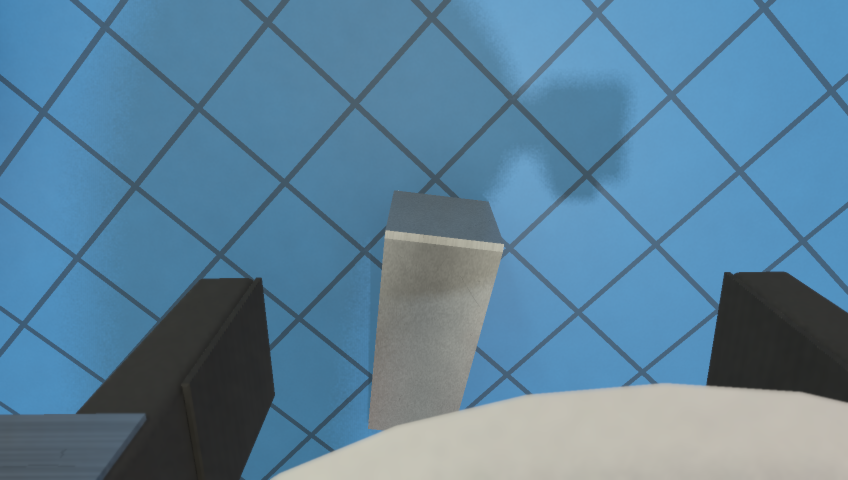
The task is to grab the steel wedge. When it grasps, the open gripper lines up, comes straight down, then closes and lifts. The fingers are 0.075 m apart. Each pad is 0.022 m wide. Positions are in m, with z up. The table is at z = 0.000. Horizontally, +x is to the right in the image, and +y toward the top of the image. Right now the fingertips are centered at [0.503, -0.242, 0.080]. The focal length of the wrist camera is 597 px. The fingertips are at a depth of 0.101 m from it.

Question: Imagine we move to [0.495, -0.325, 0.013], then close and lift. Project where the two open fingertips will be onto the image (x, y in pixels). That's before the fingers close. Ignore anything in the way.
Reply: [318, 465] and [552, 463]

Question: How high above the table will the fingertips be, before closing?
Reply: 0.013 m

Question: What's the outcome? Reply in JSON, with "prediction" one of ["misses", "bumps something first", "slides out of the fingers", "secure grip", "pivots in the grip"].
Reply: {"prediction": "misses"}

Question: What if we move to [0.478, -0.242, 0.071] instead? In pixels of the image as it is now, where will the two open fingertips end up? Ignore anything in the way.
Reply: [145, 312] and [552, 308]

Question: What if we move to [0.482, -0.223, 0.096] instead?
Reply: [74, 272] and [633, 265]

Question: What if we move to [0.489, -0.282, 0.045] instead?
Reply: [262, 414] and [565, 411]

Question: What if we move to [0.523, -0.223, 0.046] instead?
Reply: [394, 183] and [748, 178]
